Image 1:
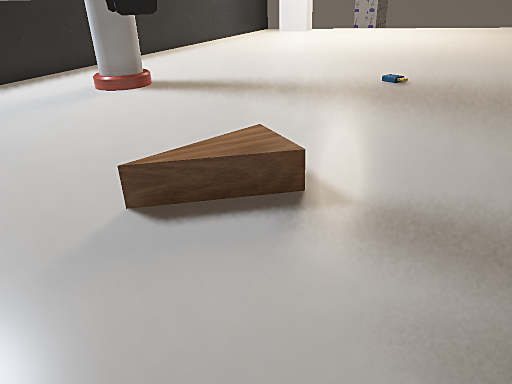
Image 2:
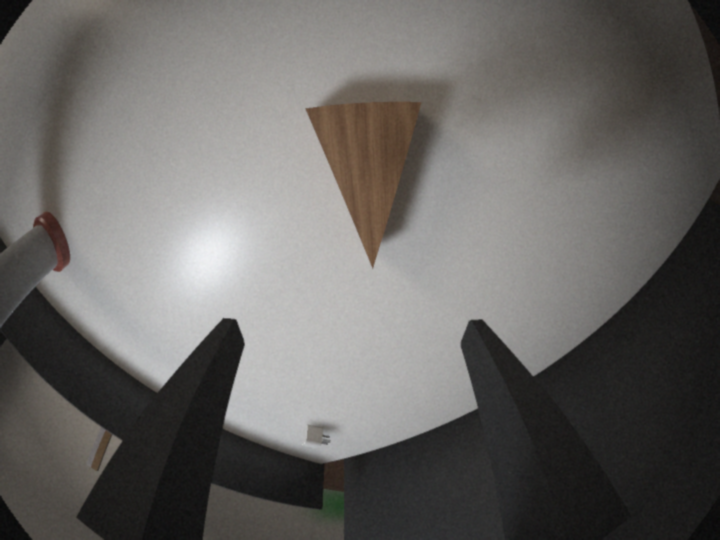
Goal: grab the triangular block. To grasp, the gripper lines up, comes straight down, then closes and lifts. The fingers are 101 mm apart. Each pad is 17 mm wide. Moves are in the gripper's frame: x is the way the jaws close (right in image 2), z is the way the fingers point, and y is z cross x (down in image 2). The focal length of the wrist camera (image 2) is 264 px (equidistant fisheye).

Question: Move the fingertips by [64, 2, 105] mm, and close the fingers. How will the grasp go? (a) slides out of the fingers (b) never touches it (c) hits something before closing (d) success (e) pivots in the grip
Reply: c

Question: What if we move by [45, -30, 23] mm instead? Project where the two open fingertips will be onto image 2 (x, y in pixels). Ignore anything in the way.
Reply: [341, 246] and [538, 251]

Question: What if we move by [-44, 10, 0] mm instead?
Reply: [174, 336] and [366, 349]
